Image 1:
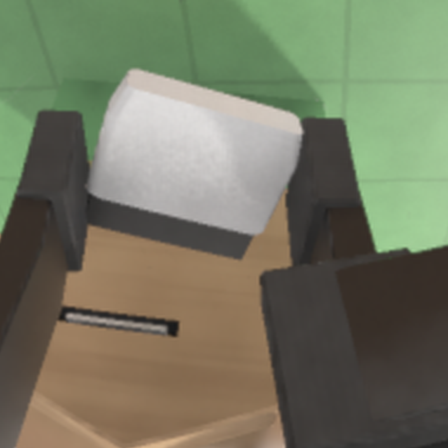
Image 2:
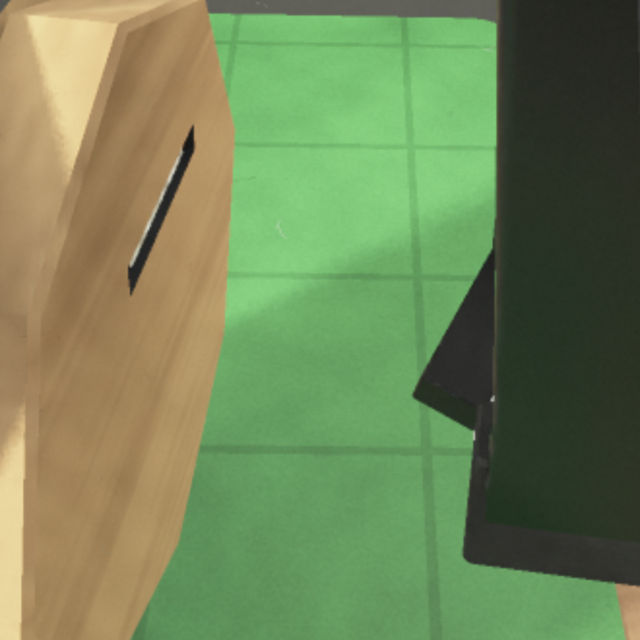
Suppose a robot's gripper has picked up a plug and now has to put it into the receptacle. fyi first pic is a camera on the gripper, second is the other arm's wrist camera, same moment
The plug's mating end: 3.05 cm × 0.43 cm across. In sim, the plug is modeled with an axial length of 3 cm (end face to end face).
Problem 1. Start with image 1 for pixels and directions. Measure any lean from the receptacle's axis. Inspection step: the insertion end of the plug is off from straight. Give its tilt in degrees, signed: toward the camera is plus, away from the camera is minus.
11.5°
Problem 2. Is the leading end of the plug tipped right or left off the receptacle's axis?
Left
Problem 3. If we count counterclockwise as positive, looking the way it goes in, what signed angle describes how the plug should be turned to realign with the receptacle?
-5.5°
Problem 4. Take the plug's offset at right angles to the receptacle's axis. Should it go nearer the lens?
No
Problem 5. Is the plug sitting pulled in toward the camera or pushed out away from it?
Pulled in toward the camera, 5 mm.
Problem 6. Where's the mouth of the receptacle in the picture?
[115, 321]
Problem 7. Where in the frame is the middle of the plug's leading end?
[163, 236]
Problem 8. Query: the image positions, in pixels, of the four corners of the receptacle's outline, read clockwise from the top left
[56, 304], [180, 320], [177, 337], [51, 320]
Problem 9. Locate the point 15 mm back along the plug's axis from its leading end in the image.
[188, 173]
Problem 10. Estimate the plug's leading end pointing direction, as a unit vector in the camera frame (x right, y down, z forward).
[-0.31, 0.81, 0.50]
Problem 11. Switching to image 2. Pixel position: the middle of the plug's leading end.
[466, 295]
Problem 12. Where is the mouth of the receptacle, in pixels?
[164, 204]
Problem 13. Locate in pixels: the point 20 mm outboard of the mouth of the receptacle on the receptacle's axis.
[315, 220]
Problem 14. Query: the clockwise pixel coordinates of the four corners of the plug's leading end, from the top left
[516, 205], [505, 227], [410, 397], [420, 376]
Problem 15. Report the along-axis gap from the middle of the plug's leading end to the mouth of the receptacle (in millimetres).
40
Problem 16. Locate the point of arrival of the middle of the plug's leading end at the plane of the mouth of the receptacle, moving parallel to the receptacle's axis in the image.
[134, 257]
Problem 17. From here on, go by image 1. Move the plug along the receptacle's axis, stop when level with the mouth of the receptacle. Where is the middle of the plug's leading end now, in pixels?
[166, 333]
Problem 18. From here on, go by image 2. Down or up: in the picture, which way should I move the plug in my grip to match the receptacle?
up
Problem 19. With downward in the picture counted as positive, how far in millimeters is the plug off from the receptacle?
+7 mm
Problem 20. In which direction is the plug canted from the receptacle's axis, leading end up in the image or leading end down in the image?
Up
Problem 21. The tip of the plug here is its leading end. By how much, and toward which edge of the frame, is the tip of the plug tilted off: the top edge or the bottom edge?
21.8° toward the top edge
